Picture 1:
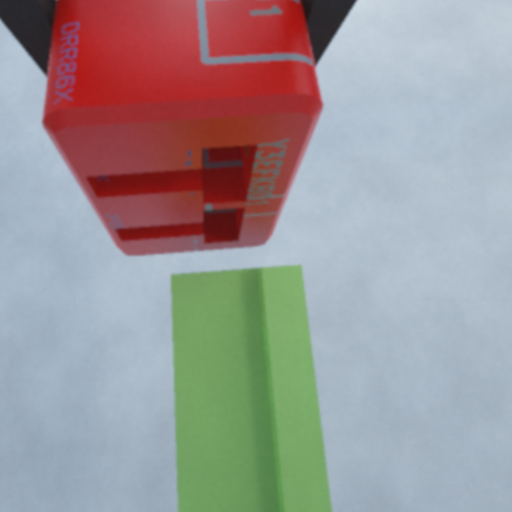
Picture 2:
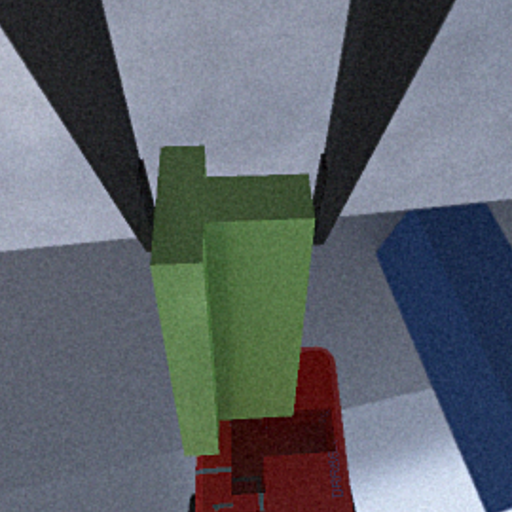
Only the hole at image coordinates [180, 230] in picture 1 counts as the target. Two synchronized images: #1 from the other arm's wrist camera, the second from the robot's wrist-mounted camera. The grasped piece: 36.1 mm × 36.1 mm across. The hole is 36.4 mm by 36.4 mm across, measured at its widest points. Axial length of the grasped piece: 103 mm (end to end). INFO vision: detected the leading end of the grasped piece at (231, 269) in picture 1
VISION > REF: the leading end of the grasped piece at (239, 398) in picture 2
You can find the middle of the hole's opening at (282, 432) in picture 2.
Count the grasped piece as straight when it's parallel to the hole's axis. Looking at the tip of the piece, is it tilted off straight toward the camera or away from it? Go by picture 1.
Toward
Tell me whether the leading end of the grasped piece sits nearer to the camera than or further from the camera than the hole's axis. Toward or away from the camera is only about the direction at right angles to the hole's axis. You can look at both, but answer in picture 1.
Further
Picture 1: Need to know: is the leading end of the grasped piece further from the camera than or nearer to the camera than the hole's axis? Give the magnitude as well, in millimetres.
Further, 10.1 mm
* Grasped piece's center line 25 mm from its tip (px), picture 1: (238, 365)
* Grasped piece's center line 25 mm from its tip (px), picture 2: (238, 363)
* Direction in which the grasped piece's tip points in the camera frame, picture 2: [-0.04, 0.72, 0.69]
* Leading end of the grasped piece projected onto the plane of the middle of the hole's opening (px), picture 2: (239, 406)
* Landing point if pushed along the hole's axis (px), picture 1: (228, 235)
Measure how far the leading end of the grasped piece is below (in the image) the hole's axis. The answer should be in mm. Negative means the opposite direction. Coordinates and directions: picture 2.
-8.8
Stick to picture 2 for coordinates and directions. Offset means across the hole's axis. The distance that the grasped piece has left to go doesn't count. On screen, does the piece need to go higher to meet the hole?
No
